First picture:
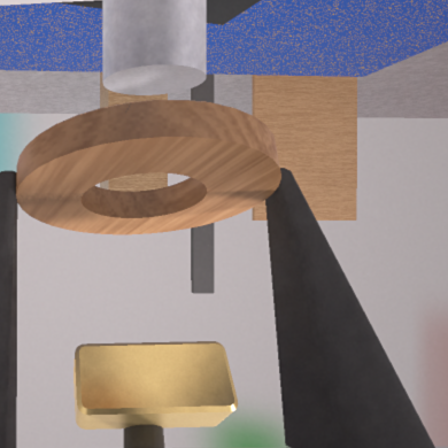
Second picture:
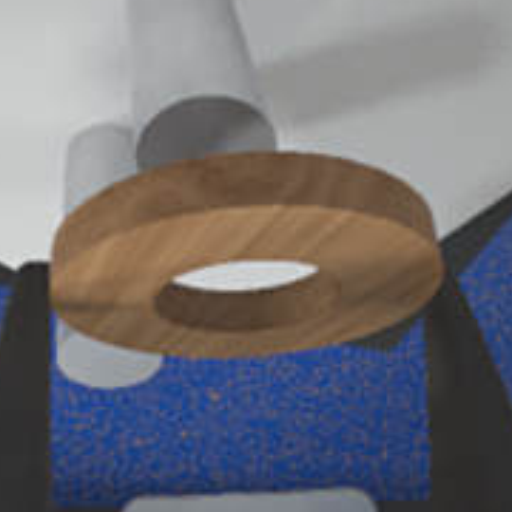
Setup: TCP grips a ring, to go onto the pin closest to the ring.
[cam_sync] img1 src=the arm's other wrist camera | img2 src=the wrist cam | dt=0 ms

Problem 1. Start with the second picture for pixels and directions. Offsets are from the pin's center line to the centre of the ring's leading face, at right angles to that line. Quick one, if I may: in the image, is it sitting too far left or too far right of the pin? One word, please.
right
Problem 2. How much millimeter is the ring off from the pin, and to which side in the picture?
2 mm to the right
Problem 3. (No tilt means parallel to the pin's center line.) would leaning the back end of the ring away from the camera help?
no
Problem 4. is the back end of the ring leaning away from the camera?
yes
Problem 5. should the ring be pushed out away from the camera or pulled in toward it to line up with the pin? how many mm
pulled in toward the camera, 3 mm
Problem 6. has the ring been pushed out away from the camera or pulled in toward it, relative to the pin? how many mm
pushed out away from the camera, 3 mm
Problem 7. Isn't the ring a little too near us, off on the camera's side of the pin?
No
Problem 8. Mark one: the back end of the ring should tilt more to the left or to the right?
right
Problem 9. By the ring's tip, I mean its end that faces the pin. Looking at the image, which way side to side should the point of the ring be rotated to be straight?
Left
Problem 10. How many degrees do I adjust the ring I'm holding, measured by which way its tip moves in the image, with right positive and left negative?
-4.7°
